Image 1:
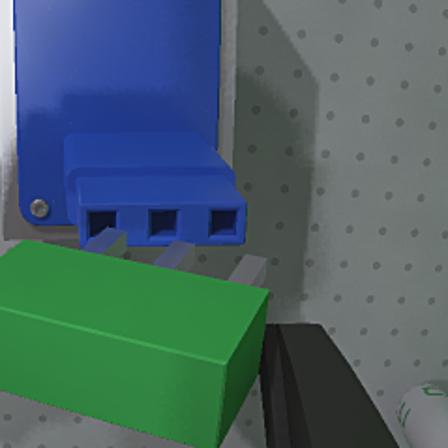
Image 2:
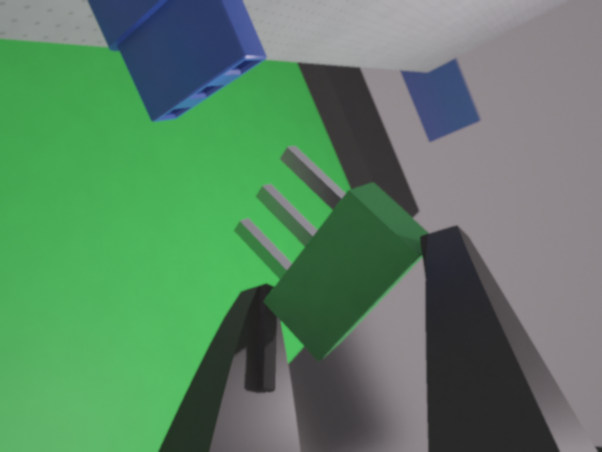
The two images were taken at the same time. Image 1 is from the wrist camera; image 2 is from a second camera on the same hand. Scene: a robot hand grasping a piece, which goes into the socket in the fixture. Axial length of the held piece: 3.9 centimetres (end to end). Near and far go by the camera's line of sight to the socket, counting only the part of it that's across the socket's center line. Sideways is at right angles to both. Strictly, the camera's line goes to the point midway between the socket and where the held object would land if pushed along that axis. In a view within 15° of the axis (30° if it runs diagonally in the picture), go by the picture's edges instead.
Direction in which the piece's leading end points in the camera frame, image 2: [-0.68, -0.68, 0.26]
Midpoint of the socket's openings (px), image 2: (206, 91)
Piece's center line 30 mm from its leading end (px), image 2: (348, 276)
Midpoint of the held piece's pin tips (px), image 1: (184, 252)
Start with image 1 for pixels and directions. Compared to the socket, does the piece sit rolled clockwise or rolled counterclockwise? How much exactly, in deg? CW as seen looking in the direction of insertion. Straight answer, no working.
Clockwise, 1°
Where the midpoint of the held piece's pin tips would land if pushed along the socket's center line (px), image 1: (162, 204)
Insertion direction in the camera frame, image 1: [0.01, -0.36, 0.93]
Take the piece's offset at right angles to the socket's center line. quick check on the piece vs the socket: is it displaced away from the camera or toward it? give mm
toward the camera, 3.9 mm
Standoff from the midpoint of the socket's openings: 2.64 cm
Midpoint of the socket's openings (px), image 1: (164, 225)
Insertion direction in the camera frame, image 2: [-0.40, -0.91, -0.08]
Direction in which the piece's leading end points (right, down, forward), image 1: [0.48, -0.39, 0.79]
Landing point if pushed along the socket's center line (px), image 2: (219, 90)
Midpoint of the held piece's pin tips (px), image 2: (263, 190)
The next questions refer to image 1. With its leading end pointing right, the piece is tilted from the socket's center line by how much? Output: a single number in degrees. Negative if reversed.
28
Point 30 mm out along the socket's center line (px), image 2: (258, 208)
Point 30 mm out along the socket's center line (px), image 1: (189, 284)
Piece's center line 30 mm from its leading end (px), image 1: (107, 339)
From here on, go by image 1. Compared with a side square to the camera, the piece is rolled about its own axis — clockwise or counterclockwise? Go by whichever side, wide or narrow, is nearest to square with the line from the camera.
Counterclockwise
